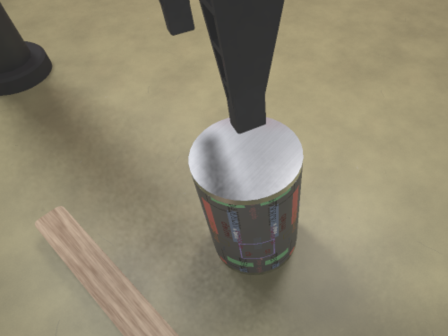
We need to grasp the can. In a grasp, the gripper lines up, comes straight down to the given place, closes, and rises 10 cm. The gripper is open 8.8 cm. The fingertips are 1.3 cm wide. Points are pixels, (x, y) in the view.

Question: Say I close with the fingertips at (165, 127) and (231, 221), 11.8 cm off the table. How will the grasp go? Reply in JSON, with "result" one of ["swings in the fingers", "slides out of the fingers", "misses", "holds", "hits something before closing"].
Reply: {"result": "misses"}
